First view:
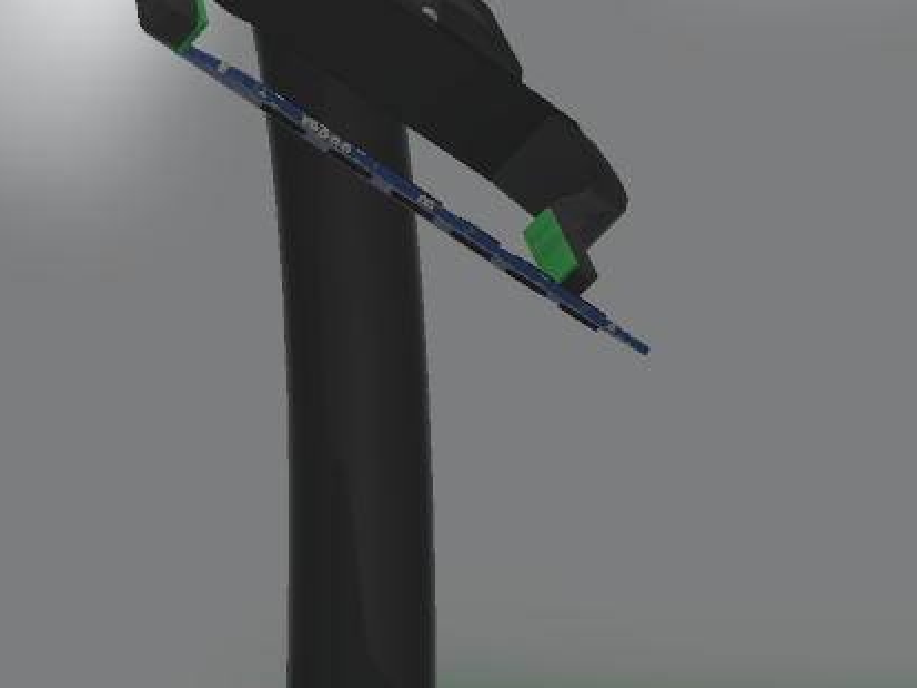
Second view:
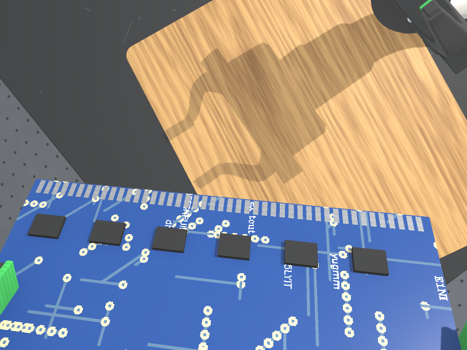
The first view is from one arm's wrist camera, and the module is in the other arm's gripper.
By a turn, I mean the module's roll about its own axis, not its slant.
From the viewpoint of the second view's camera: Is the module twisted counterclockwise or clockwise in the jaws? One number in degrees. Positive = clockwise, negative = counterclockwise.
-1
